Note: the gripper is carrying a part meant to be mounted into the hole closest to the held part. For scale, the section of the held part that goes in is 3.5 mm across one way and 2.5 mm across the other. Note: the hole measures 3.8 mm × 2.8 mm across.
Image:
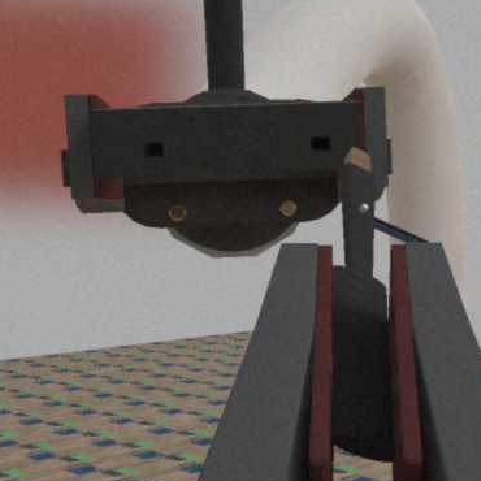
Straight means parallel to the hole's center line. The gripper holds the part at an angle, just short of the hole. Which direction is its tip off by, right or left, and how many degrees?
Right, 5 degrees

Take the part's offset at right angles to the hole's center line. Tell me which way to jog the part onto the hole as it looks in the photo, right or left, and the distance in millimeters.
Left, 4.5 millimeters

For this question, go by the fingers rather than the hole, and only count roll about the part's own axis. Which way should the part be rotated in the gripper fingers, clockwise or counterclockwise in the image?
Counterclockwise

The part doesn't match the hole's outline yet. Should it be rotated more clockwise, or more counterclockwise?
It should be rotated more counterclockwise.

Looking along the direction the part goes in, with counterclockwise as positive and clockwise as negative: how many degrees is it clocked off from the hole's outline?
-29°

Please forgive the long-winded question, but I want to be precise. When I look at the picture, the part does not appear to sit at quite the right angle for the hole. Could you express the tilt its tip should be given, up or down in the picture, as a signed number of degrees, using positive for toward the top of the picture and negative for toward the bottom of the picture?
-26°
